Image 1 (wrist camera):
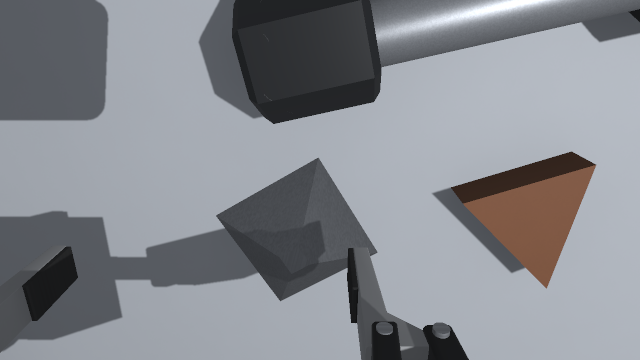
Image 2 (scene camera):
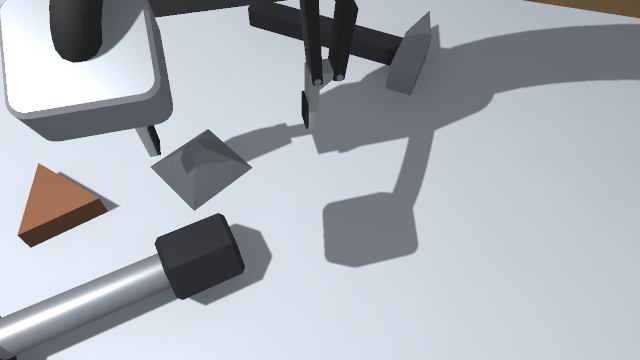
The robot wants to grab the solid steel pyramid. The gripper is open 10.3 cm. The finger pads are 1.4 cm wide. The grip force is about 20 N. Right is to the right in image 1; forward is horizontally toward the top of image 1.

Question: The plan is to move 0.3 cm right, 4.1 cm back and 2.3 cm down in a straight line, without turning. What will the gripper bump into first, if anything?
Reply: Nothing
